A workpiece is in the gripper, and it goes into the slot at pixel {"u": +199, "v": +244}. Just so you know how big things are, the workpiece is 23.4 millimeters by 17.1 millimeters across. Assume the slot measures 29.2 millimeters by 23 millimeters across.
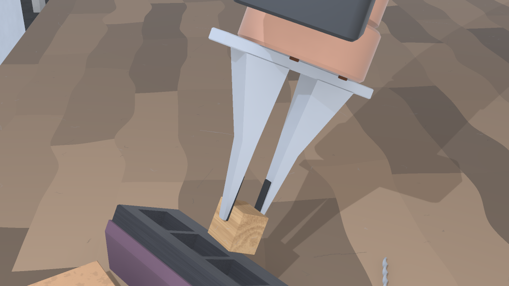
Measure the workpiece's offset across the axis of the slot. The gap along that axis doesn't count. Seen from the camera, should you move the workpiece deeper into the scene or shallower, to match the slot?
Deeper

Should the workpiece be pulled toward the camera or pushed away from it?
pushed

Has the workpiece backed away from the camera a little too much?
No

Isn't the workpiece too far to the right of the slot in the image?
Yes

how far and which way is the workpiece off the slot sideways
15.8 mm right

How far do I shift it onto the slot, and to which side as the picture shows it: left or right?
15.8 mm to the left
